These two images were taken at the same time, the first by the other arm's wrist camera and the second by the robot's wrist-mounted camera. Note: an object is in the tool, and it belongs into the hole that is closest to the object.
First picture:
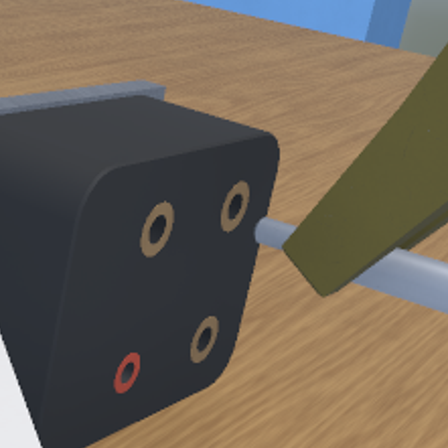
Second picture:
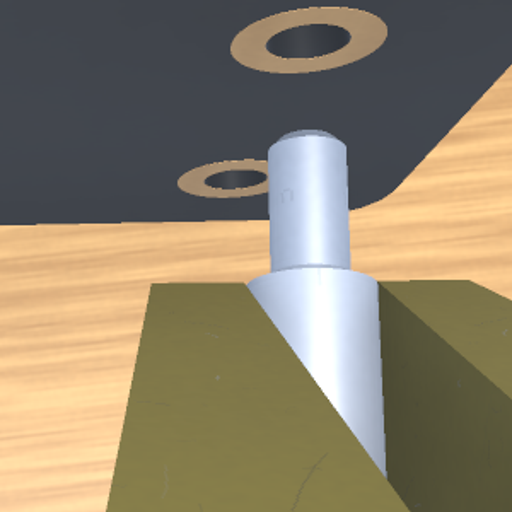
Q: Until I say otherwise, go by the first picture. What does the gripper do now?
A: Tilt the object's tail end 4° away from the camera, pivoting on its leading end. Move the object 3 mm up in the image and 1 mm towards the camera. Then push it straight in.
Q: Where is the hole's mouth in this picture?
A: (235,206)
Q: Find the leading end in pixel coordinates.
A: (259,228)
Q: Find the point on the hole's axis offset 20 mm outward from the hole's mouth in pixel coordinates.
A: (322,236)
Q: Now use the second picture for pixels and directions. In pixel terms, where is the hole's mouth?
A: (308,41)
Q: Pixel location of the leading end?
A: (306,140)
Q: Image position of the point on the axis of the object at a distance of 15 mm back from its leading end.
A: (312,342)
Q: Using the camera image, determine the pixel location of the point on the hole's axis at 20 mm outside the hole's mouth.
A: (330,316)
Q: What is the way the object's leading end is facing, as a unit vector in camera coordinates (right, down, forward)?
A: [0.03, -0.96, 0.28]
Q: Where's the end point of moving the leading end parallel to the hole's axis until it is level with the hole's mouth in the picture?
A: (299,58)
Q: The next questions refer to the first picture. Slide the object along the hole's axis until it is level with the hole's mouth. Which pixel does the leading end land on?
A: (232,219)
